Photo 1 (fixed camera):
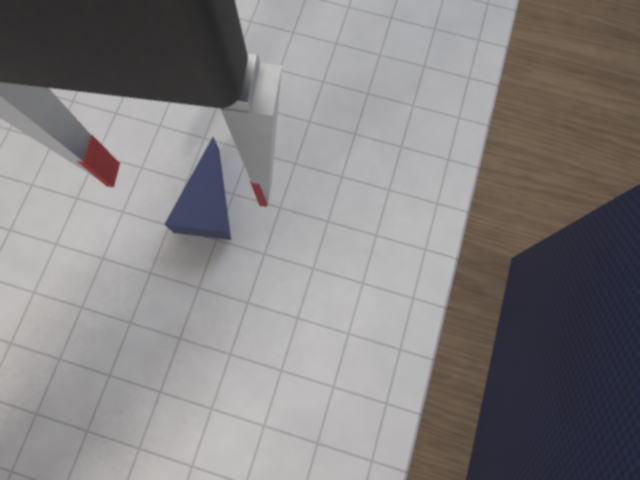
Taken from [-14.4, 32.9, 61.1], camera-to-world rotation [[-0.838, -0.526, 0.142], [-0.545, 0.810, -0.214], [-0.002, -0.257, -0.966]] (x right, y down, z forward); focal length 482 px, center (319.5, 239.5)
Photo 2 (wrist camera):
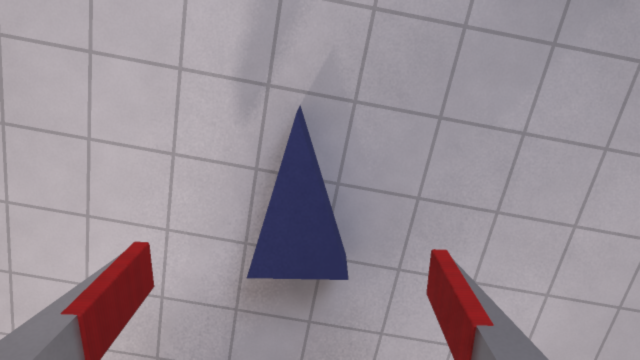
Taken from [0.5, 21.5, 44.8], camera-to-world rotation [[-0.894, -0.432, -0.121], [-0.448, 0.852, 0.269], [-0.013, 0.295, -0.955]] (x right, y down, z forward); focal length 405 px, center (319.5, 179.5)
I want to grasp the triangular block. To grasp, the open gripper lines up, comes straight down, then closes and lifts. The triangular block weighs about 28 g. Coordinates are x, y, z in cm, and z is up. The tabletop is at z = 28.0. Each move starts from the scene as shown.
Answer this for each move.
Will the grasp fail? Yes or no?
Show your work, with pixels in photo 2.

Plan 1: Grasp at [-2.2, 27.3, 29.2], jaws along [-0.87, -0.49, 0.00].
Open fingertips: [212, 219] and [431, 211]
Their height above the table: 1.2 cm
Way in: clear.
The fingers overlap it by 1.0 cm from their tips.
Width at the pads: 3.1 cm
Once gripped, the pads press on it about 15° from head-on.
Weight: about 28 g
Center of mass: [299, 217], 0.1 cm horizontally from the middle of where it's gripped
The pads can hold that.
Answer: No

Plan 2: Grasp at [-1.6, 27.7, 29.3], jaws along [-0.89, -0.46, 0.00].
Open fingertips: [193, 220] and [413, 218]
Their height above the table: 1.3 cm
Way in: clear.
The fingers overlap it by 0.9 cm from their tips.
Width at the pads: 3.2 cm
Once gripped, the pads press on it about 15° from head-on.
Weight: about 28 g
Center of mass: [299, 217], 0.0 cm horizontally from the middle of where it's gripped
The pads can hold that.
Answer: No

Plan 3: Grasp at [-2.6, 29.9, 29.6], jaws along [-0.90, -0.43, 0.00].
Open fingertips: [194, 271] and [409, 276]
Their height above the table: 1.6 cm
Way in: clear.
The fingers overlap it by 0.6 cm from their tips.
Width at the pads: 4.1 cm
Once gripped, the pads press on it head-on.
Weight: about 28 g
Center of mass: [299, 217], 2.1 cm horizontally from the middle of where it's gripped
The pads can hold that.
Answer: No
